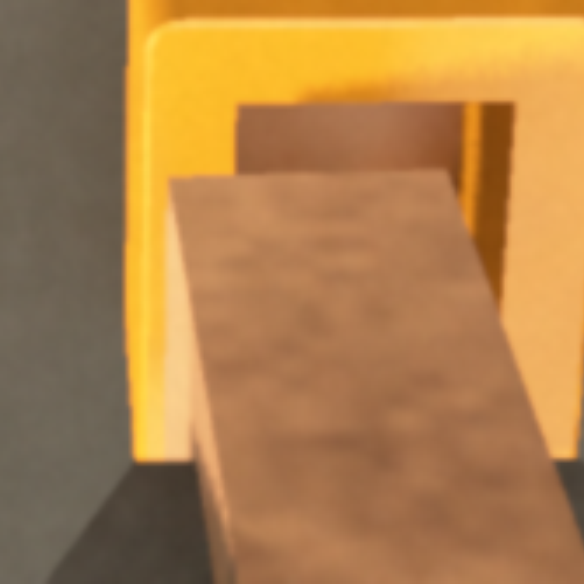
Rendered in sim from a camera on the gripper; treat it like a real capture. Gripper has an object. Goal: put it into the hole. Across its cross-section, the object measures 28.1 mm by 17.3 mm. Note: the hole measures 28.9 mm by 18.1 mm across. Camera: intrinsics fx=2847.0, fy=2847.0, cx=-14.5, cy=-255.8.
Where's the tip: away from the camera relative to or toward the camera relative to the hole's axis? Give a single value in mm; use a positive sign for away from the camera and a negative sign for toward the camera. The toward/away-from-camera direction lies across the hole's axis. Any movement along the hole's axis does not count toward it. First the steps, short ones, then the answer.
Tip at [300, 364], hole at [366, 292]
Gap along the axis ≈ 8.3 mm
Pushed straight in, it lands at [288, 291]
Its miss has a component of 13.5 px toward the camera
Scale that way ≈ 12.72 px/mm
Offset = 13.5 / 12.72 = 1.1 mm
Answer: -1.1
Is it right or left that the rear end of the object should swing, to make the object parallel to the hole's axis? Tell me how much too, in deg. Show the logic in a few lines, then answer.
Tip at [300, 364]
20 mm back along its center line: [345, 558]
If it were straight, that would be at [333, 569]
The difference has a component of 14.3 px right
At about 17.5 px/mm, that's 14.3 / 17.5 = 0.8 mm
Its rear end leans asin(0.8 / 20) = 2° that way, so its tip points left
Answer: 2 deg left
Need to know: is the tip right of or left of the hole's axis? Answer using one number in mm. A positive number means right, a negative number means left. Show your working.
Tip at [300, 364], hole at [366, 292]
Gap along the axis ≈ 8.3 mm
Pushed straight in, it lands at [288, 291]
Its miss has a component of 77.2 px left
Scale that way ≈ 15.09 px/mm
Offset = 77.2 / 15.09 = 5.1 mm
Answer: -5.1
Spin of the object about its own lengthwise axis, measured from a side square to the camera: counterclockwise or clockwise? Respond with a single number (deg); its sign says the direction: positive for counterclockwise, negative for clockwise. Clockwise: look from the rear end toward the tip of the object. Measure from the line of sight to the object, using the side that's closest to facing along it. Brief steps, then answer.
Across its tip, its midline runs from [164, 368] to [435, 361]
Square to the camera, that would run from [167, 394] to [433, 335]
So it's rolled about 13° clockwise
Answer: -13
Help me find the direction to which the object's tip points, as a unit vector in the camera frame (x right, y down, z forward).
[-0.03, -0.35, 0.94]
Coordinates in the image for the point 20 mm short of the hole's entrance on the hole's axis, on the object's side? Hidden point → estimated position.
[405, 479]
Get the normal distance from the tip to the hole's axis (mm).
5.2
